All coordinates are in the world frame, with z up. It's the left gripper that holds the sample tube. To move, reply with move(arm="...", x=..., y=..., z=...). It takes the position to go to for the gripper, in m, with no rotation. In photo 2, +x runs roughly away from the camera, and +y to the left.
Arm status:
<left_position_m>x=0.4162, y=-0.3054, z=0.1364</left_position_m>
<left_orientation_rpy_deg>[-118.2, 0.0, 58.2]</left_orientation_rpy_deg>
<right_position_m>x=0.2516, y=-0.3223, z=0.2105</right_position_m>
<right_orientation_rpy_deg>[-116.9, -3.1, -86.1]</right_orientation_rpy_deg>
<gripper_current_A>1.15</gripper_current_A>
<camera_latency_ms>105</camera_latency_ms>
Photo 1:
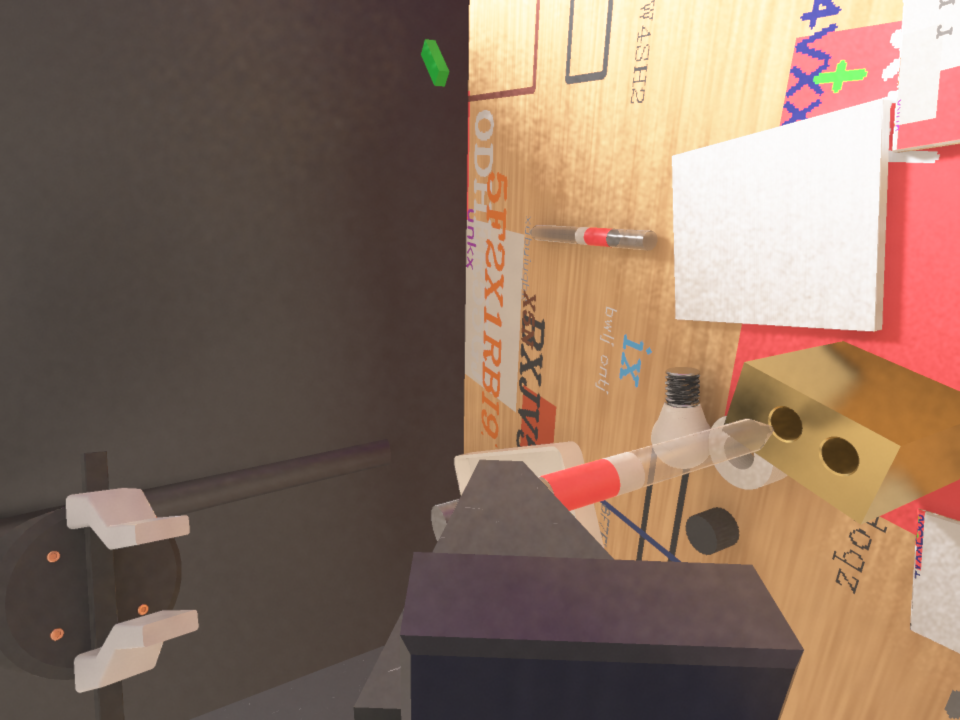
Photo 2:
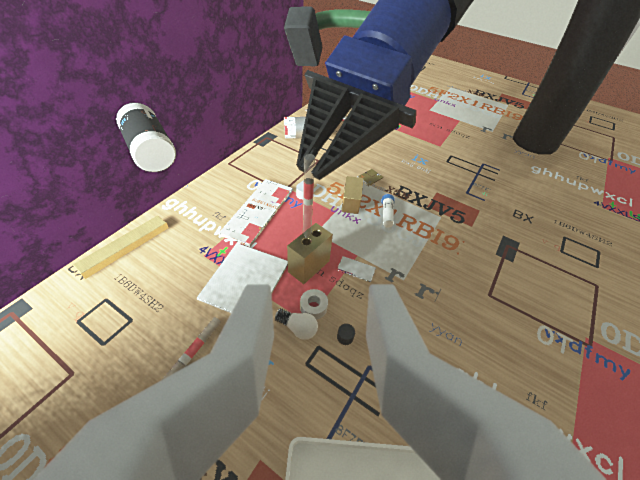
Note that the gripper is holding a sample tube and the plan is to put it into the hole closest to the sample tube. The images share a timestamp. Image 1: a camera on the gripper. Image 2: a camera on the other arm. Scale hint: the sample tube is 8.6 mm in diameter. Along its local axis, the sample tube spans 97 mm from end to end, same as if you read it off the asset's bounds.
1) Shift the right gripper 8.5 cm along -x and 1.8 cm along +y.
move(arm="right", x=0.1666, y=-0.3043, z=0.2105)
